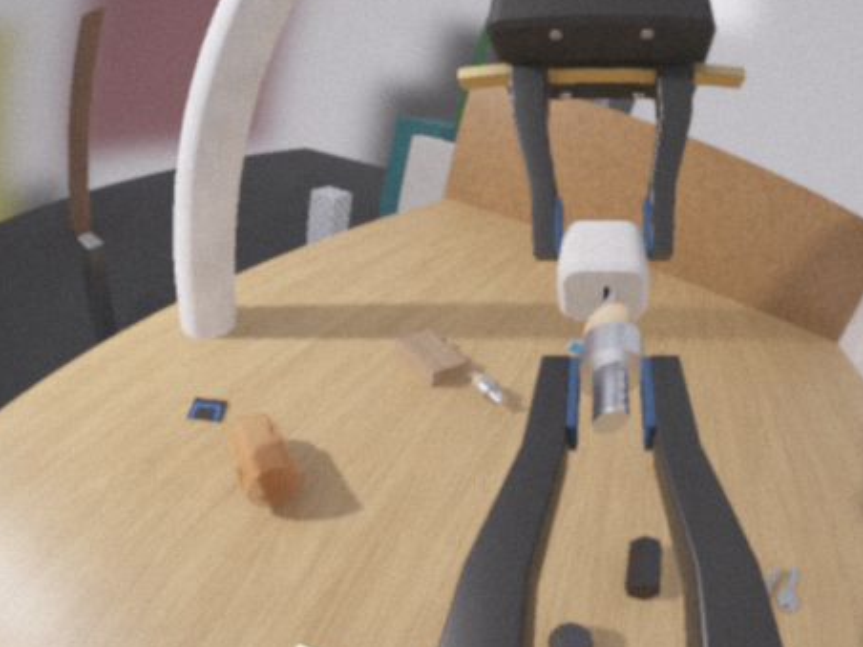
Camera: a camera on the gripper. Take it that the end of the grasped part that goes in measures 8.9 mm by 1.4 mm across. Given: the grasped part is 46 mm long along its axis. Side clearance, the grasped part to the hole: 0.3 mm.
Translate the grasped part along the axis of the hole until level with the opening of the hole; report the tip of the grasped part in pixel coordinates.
(608, 289)

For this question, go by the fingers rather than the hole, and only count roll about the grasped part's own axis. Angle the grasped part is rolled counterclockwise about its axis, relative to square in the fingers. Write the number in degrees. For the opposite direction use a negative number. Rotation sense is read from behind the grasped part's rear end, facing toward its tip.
-31.0

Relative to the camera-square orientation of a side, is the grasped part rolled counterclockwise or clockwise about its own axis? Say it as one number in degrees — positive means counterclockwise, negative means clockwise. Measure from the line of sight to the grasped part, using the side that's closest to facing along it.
-32.2

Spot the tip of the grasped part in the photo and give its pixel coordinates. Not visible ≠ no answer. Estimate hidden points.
(608, 299)

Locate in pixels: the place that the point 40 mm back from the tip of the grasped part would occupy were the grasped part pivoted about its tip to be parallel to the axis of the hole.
(610, 402)

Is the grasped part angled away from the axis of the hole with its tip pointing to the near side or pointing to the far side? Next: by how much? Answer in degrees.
0.0°

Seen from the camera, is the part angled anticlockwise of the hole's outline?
No

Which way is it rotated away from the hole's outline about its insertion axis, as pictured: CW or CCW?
CW

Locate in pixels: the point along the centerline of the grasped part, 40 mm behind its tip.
(610, 402)

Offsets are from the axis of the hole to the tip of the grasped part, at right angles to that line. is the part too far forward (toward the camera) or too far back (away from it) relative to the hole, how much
too far forward, 3.3 mm

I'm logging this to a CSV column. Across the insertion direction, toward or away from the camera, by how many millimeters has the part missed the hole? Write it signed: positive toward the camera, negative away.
3.3

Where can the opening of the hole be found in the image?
(606, 297)
